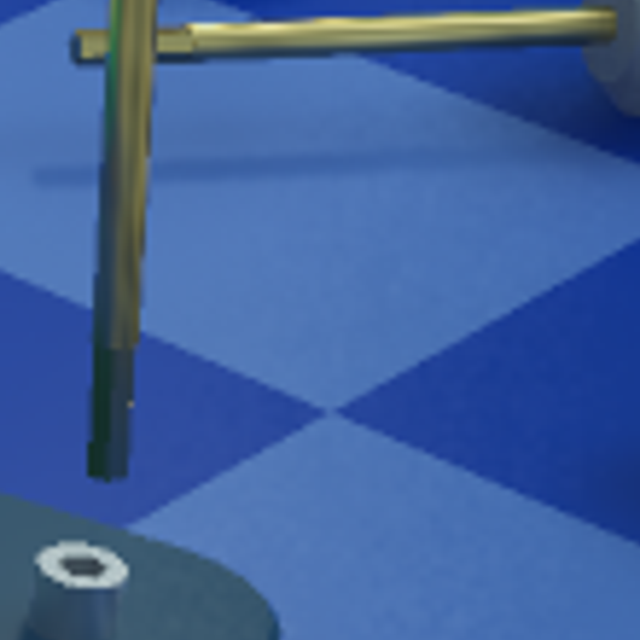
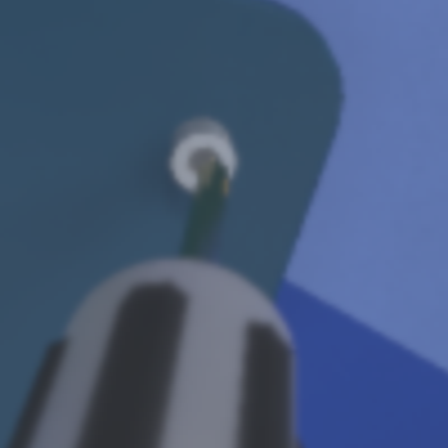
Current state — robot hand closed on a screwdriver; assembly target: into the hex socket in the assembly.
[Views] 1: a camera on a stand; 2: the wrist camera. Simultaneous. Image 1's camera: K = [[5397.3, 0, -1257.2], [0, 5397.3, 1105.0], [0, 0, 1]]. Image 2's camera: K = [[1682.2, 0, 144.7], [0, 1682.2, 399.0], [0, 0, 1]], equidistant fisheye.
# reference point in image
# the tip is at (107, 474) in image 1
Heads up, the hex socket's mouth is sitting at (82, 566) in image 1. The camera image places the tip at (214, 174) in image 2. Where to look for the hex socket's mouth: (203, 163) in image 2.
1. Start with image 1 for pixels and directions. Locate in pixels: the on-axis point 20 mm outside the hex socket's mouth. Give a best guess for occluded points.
(136, 314)

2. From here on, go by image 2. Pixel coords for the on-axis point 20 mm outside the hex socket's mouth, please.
(222, 236)

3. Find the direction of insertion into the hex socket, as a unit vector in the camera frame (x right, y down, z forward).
[-0.05, -0.46, 0.89]

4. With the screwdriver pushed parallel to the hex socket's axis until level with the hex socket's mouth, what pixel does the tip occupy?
(208, 151)

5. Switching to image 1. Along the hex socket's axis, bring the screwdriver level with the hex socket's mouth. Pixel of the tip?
(89, 558)

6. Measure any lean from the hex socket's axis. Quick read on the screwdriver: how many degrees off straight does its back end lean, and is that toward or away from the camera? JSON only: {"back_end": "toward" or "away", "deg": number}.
{"back_end": "away", "deg": 4.4}

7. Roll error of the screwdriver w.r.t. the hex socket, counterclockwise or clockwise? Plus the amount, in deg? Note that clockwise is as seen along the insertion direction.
Unclear from this view: somewhere between 11.0° counterclockwise and 45.0° counterclockwise. I'd look again from closer, or from another side.

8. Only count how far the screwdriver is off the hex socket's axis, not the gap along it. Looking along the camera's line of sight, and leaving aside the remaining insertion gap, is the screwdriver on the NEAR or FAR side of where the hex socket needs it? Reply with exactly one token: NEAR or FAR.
FAR

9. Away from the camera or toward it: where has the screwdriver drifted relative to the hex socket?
Away from it

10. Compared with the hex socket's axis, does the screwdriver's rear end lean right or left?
left

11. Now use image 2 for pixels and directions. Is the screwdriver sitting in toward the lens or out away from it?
in

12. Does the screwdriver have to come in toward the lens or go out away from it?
out
